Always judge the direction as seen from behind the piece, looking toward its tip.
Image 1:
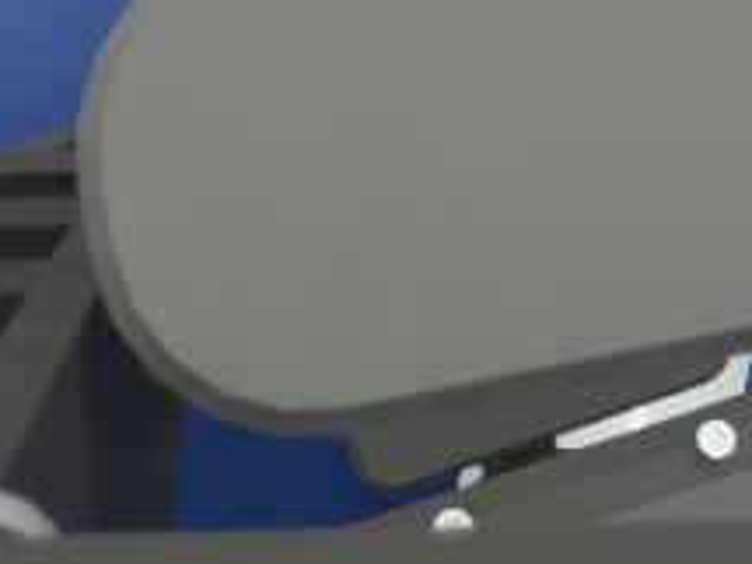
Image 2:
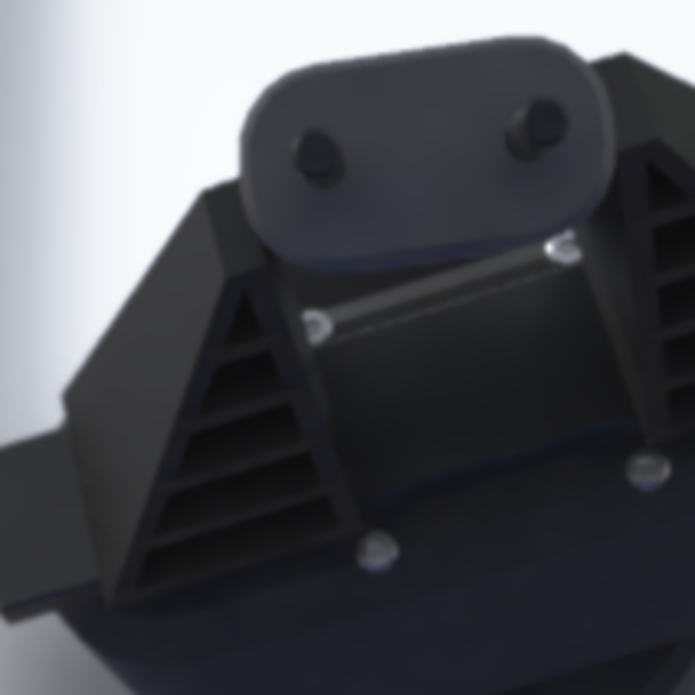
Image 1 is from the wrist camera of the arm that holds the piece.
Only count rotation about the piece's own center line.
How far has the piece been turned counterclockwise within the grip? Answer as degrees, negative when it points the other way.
10
